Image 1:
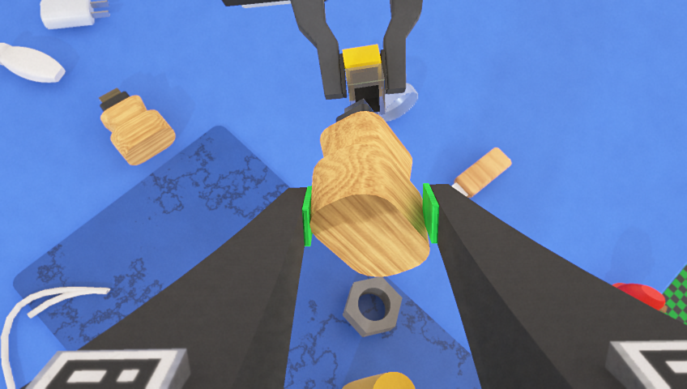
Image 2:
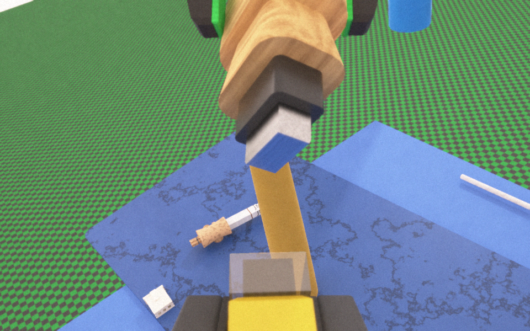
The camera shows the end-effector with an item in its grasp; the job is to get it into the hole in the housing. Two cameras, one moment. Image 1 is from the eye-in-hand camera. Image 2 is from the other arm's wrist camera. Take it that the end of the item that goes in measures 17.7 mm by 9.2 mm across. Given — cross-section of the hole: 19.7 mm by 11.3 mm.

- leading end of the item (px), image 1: (365, 116)
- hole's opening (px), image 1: (367, 100)
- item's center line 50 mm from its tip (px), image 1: (370, 208)
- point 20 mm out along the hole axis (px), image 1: (373, 134)
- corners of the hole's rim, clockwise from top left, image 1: (354, 88), (378, 84), (380, 111), (357, 115)
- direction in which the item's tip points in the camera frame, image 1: [0.00, -0.74, 0.68]
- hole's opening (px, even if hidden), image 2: (266, 282)
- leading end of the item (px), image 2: (276, 154)
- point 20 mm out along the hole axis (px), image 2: (263, 217)
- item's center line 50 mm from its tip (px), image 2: (280, 21)
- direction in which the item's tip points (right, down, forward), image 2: [-0.03, 0.84, -0.54]
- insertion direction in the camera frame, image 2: [0.05, 0.68, -0.73]
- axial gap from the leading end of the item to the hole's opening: 24 mm
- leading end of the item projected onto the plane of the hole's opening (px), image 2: (283, 231)
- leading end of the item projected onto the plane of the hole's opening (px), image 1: (358, 72)

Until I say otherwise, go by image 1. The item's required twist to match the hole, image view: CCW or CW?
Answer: CW

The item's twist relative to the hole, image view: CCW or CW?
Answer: CCW

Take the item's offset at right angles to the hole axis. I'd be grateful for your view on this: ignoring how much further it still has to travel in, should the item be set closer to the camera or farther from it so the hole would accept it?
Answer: farther

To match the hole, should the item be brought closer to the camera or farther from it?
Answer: Farther

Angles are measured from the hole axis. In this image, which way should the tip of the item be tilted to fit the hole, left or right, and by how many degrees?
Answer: Left, 4 degrees

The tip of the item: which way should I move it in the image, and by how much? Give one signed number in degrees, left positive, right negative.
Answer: 4°

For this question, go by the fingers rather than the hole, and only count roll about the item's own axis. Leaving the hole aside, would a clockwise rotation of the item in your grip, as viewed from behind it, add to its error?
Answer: No

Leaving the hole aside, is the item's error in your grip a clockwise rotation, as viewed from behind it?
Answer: No

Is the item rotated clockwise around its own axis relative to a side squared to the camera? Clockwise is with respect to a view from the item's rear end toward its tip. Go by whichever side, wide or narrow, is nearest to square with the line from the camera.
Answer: no

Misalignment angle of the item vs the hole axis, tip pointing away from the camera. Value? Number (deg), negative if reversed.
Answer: 15

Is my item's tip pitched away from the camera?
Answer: Yes.

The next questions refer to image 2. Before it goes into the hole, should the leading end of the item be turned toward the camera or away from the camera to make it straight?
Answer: toward

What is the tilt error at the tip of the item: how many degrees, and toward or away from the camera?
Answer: 14° away from the camera

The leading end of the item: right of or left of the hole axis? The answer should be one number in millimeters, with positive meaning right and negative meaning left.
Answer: 5

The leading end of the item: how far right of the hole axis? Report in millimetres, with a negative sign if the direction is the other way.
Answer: 5
